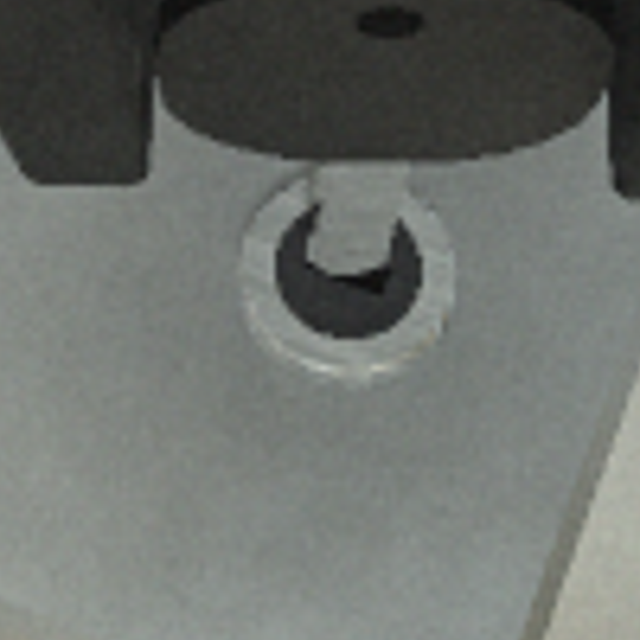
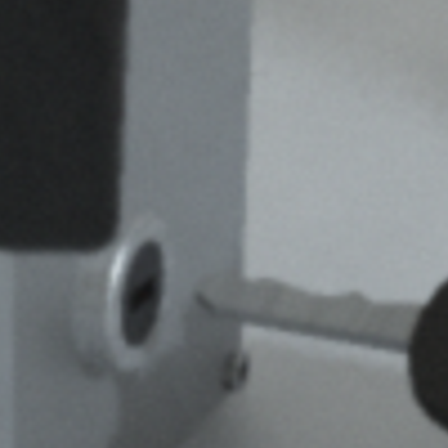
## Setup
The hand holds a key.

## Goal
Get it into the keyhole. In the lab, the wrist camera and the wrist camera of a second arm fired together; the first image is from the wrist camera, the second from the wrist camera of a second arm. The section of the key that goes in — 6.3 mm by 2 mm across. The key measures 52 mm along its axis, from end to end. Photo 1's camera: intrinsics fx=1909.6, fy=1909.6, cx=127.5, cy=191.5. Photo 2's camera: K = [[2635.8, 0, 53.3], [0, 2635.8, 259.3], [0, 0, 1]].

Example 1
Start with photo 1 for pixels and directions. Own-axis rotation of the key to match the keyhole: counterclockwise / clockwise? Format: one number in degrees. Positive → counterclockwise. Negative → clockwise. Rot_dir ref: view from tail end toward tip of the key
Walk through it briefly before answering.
Across its tip, its midline runs from [331, 261] to [355, 262]
Matched to the keyhole, that would run from [332, 258] to [354, 266]
So it's rolled about 21° counterclockwise
Final answer: -21

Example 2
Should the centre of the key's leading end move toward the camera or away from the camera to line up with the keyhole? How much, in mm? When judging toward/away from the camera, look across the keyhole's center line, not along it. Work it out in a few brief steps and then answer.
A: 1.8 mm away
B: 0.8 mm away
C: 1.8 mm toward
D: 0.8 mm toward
Photo 1: tip at [343, 262], keyhole at [348, 268]
Photo 2: tip at [198, 288], keyhole at [142, 293]
Let g be the gap along the axis, d the offset away from photo 1's camera, and s the offset to the right in photo 1
s ≈ -0.5 mm
In photo 1 it looks 0.4 mm out along the axis: 0.32 g + 0.95 d = 0.4
In photo 2 it looks 5.9 mm out along the axis: 0.93 g + 0.21 d - 0.29 s = 5.9
Solving: g = 6.6 mm, d = -1.8 mm
Final answer: A

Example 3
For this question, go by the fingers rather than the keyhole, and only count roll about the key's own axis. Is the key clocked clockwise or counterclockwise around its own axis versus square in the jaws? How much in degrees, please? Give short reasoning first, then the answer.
Across its tip, its midline runs from [331, 261] to [355, 262]
Square in the fingers, that would run from [331, 261] to [355, 262]
So it's rolled about 0°
Final answer: 0°

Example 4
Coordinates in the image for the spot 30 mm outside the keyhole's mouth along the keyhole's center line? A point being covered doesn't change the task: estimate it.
[374, 130]

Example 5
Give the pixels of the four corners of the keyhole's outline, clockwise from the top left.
[315, 240], [392, 270], [381, 297], [304, 267]

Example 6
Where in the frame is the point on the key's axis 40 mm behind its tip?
[381, 49]

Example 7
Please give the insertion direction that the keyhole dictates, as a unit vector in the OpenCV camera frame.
[0.05, 0.35, 0.93]

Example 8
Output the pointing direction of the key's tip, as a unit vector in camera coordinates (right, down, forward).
[0.05, 0.35, 0.93]

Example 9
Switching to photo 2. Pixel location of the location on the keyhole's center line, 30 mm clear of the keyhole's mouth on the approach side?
[401, 341]

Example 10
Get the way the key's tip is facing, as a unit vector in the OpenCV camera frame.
[-0.90, -0.16, 0.39]

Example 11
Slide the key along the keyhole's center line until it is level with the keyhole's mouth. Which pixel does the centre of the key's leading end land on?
[143, 278]

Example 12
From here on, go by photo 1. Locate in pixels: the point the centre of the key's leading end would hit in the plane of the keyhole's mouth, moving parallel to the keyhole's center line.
[338, 287]

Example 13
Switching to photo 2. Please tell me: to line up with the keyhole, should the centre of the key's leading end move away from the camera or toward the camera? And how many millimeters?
Away, 0.6 mm
